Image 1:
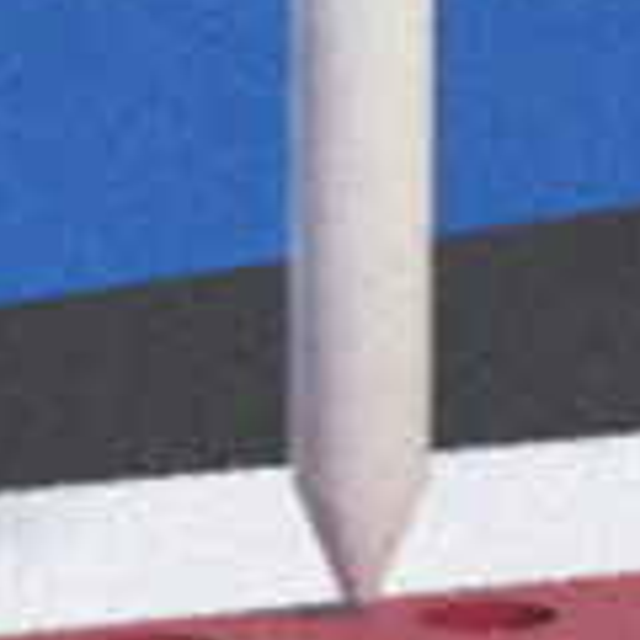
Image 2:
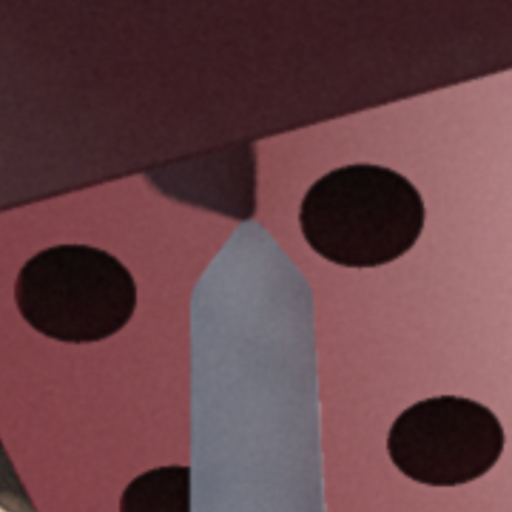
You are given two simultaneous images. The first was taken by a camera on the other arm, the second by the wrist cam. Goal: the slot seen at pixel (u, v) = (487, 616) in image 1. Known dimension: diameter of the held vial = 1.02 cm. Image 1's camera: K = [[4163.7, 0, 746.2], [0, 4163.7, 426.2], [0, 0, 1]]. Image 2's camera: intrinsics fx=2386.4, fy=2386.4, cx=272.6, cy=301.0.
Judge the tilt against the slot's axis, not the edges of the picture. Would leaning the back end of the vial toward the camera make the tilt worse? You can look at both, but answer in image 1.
Yes
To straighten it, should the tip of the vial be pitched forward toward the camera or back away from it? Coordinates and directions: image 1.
The tip should be pitched forward toward the camera.
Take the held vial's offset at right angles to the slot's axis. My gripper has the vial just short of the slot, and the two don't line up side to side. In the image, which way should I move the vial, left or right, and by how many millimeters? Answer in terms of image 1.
Right, 9.6 mm
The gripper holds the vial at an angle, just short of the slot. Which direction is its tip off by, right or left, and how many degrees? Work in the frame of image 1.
Left, 2 degrees
